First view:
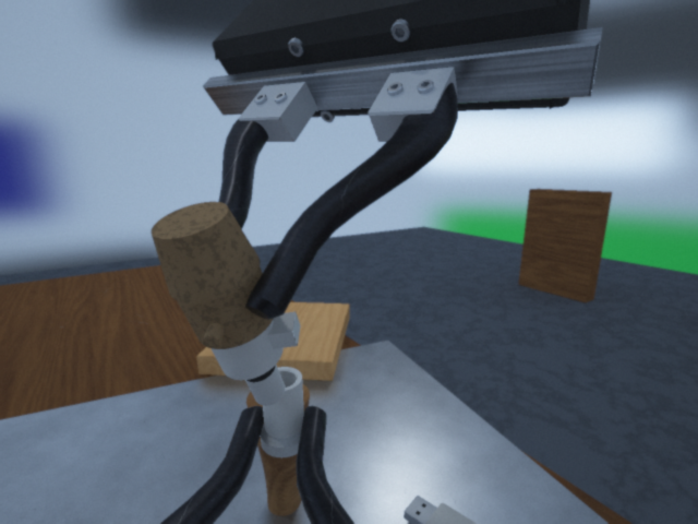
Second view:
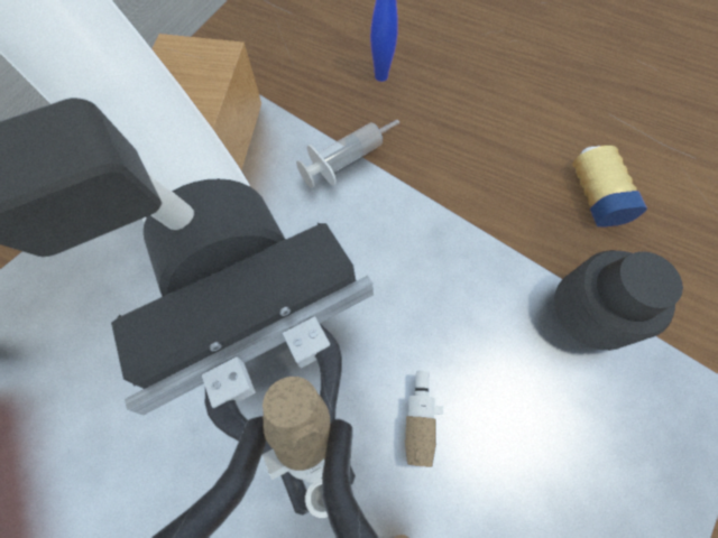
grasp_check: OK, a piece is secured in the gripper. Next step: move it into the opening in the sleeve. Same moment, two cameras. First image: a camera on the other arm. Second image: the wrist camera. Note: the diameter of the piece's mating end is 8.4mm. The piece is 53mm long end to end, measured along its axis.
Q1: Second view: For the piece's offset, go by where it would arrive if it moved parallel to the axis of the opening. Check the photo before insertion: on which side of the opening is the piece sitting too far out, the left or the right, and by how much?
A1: The left, 3.8 mm
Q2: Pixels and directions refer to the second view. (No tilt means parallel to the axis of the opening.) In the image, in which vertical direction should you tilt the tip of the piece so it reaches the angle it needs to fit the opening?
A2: Up
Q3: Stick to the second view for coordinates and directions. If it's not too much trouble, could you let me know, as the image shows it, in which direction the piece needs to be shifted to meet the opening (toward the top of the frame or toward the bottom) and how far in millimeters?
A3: Toward the bottom of the frame, 8.9 mm
